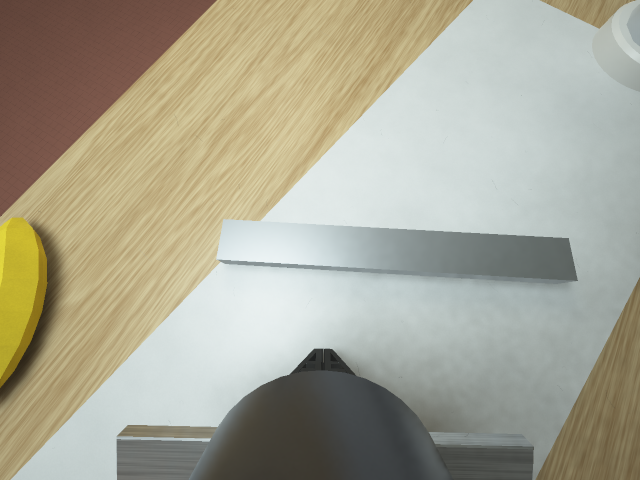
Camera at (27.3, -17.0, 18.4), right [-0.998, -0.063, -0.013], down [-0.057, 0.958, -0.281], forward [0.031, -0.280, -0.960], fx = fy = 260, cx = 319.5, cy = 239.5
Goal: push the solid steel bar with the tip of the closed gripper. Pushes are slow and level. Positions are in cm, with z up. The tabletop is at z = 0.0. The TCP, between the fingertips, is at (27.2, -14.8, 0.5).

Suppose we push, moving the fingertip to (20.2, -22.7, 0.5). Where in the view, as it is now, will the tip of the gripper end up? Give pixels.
(427, 239)

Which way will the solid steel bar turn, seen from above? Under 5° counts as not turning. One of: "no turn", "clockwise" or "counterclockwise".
counterclockwise
